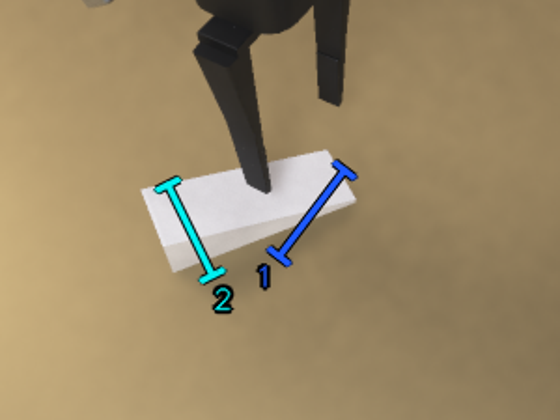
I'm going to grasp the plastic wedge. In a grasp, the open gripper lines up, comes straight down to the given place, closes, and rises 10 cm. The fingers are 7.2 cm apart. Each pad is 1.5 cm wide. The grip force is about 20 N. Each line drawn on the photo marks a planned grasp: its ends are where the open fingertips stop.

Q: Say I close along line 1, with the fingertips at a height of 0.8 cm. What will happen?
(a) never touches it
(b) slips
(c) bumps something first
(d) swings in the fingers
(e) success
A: b
